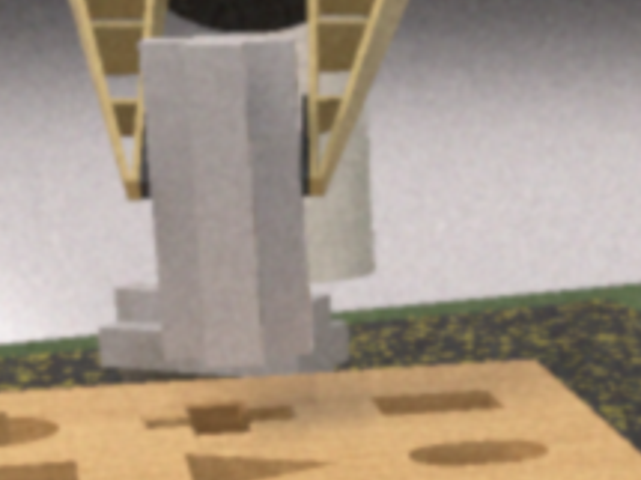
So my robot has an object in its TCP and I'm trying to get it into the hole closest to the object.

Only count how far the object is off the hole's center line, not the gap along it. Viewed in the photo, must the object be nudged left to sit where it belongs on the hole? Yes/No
Yes
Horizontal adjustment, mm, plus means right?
-5.7 mm
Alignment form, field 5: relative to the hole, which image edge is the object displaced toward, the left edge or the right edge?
Right edge
